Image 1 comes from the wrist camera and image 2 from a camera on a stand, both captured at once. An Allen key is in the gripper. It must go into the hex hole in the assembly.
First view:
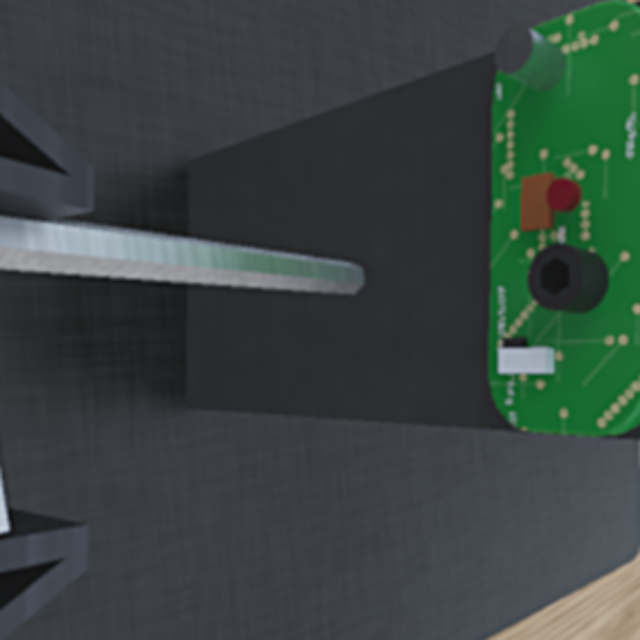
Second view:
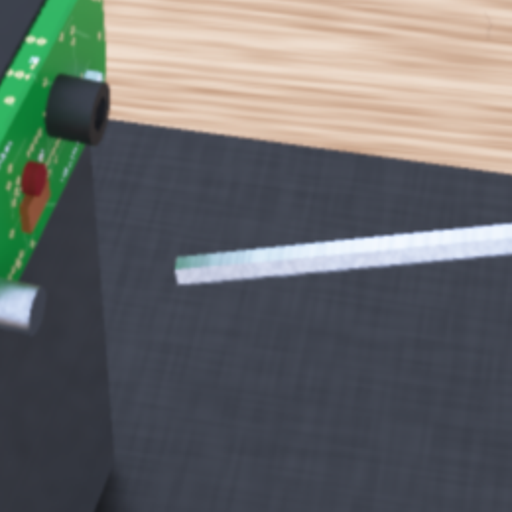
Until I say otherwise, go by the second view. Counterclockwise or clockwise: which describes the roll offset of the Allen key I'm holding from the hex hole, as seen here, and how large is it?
Counterclockwise, 8.0°.
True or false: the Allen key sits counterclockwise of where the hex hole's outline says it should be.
True.
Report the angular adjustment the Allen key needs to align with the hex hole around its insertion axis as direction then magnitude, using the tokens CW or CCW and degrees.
CW 8.0
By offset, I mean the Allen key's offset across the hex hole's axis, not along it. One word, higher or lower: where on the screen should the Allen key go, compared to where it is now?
higher
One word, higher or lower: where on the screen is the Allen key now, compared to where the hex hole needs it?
lower
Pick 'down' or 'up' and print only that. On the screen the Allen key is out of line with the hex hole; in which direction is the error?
down
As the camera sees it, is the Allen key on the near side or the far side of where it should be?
the far side
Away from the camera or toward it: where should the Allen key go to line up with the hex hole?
Toward it
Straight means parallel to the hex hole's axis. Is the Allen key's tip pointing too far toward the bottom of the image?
Yes
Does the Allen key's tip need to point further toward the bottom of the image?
No
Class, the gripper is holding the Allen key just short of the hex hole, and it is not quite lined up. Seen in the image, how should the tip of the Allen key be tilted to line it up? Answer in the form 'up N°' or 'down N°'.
up 16.7°
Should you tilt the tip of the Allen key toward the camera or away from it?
toward
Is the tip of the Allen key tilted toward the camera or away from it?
away
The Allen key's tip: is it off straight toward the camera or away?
Away, by 11.6°.
